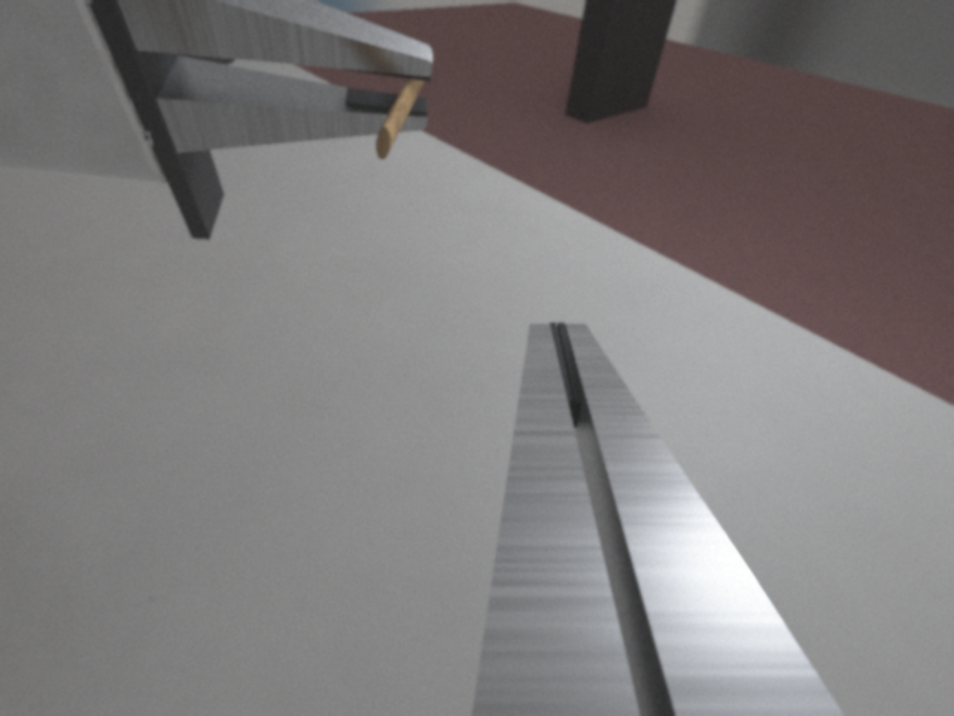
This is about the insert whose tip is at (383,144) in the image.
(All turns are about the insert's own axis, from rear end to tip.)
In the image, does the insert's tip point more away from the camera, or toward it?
Toward
